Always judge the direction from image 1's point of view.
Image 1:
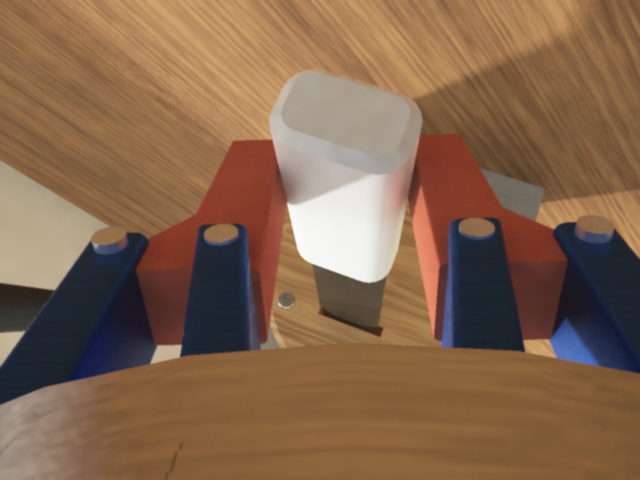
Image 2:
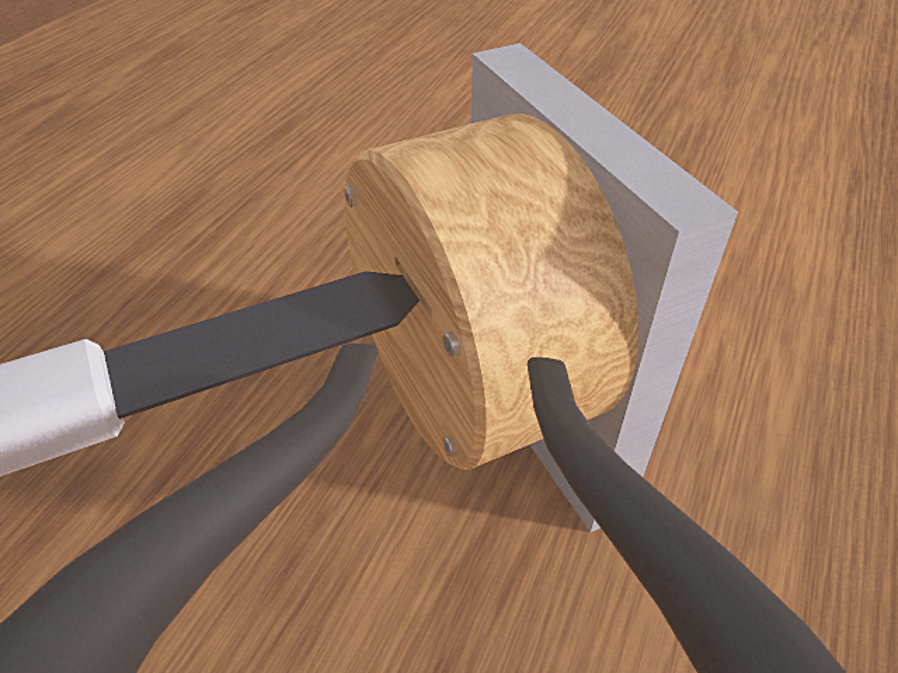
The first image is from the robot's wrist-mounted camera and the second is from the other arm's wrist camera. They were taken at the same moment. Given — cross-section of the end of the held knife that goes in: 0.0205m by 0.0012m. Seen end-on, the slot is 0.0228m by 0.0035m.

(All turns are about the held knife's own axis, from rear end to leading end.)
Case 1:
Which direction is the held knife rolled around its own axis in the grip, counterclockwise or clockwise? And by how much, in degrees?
Clockwise, 22°

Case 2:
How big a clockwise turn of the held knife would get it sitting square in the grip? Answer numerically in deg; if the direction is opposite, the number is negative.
-22
